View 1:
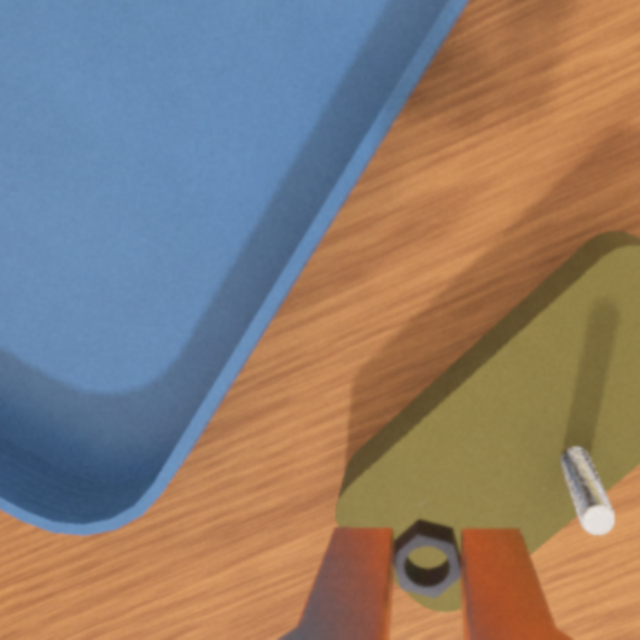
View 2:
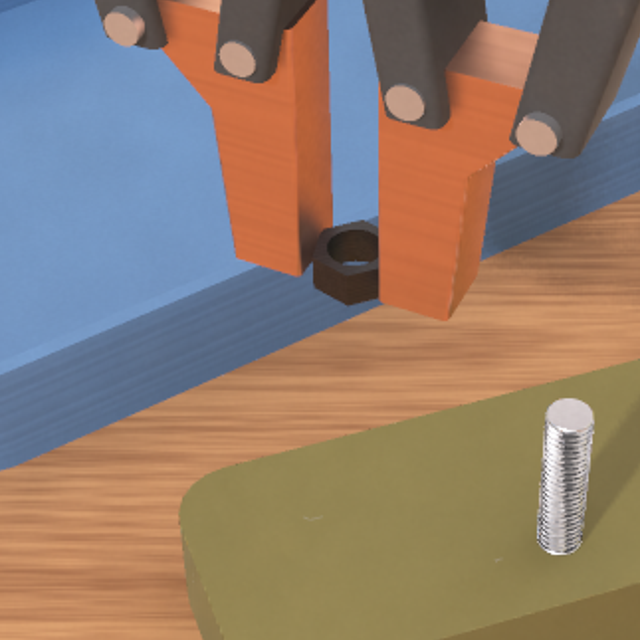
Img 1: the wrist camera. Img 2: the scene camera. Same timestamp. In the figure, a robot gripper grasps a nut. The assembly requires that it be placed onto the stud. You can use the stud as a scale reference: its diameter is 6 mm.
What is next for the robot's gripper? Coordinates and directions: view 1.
Shift the nut 28.5 mm right and 6.9 mm away from the camera. Then slide it straight on.
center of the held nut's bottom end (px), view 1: (427, 548)
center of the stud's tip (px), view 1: (598, 520)
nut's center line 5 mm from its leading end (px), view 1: (426, 566)
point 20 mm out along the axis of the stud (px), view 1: (626, 593)
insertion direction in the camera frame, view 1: [0.01, -0.25, 0.97]
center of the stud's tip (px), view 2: (570, 414)
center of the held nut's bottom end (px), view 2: (355, 278)
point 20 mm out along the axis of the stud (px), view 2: (580, 292)
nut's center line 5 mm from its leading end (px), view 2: (355, 247)
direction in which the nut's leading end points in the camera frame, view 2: [0.07, 0.75, 0.66]
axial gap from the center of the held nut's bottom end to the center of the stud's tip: 10.7 mm
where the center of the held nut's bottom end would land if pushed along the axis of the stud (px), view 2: (356, 341)
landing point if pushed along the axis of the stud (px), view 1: (428, 513)

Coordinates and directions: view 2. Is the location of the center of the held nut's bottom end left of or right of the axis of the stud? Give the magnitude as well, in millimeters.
left, 26.8 mm

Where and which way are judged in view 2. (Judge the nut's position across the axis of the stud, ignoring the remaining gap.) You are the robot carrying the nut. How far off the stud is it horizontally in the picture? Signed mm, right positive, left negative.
-26.8 mm

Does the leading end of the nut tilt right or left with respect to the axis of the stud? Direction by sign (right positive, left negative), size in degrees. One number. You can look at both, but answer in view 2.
0
